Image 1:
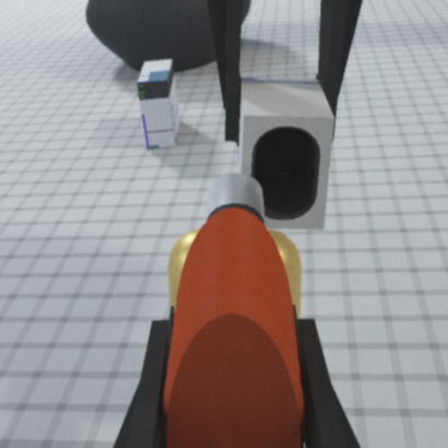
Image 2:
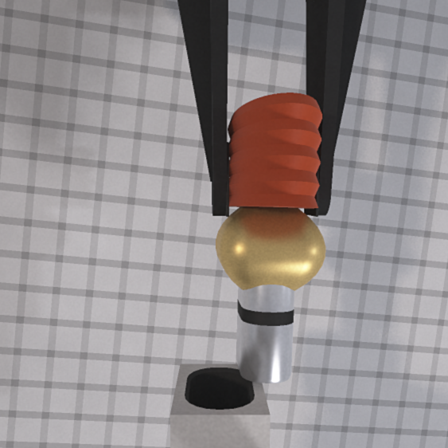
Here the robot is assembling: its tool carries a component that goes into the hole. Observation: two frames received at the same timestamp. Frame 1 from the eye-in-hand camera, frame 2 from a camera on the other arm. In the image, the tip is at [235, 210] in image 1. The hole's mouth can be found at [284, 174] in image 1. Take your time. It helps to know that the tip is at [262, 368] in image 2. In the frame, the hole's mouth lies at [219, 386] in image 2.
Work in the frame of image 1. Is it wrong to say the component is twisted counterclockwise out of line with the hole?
No
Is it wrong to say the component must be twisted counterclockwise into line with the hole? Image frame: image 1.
Yes
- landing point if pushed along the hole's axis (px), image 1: [235, 209]
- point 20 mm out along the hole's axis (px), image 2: [219, 298]
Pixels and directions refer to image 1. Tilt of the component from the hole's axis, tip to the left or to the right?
right
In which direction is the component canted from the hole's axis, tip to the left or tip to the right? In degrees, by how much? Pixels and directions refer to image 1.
right, 2°
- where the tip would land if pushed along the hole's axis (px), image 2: [262, 370]
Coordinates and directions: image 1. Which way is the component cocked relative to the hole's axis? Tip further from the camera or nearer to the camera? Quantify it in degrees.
nearer, 2°
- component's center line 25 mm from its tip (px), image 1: [235, 284]
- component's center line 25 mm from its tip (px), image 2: [265, 266]
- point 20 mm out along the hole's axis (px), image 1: [294, 223]
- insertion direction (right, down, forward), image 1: [0.00, -0.30, 0.95]
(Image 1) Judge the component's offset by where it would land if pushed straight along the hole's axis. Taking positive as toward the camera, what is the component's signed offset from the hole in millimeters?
-7.4 mm
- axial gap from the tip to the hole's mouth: 0.5 mm
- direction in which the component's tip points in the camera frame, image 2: [-0.03, 1.00, 0.07]
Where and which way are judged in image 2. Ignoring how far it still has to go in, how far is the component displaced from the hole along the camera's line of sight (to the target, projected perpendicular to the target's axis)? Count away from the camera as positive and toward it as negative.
+9.7 mm
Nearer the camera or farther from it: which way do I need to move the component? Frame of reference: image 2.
Nearer the camera.
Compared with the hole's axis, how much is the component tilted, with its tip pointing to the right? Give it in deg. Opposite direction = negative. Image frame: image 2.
-1
